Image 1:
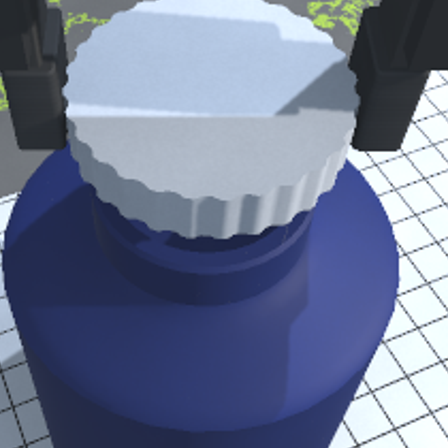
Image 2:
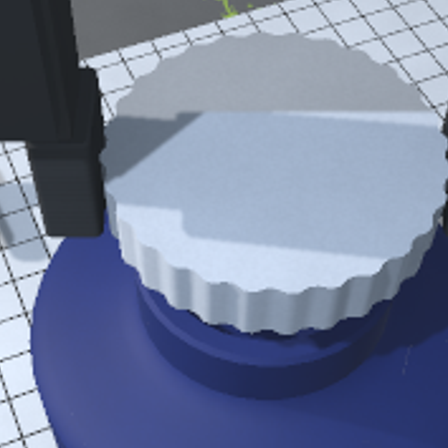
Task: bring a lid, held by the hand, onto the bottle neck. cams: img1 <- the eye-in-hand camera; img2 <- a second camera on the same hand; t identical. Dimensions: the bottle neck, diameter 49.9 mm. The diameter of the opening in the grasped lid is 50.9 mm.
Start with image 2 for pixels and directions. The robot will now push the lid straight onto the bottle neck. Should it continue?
Yes. It's lined up and straight, so slide it straight on.
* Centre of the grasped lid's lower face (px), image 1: (207, 125)
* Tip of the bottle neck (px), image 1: (204, 174)
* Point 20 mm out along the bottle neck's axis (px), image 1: (208, 110)
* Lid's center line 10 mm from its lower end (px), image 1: (209, 89)
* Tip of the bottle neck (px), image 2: (266, 246)
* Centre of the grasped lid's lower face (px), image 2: (271, 195)
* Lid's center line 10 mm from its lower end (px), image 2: (274, 155)
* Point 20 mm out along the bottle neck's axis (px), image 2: (272, 175)
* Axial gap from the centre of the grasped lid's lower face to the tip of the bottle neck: 15.3 mm
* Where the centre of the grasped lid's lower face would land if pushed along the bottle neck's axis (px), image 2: (266, 248)
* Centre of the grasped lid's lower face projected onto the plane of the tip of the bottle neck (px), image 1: (203, 173)
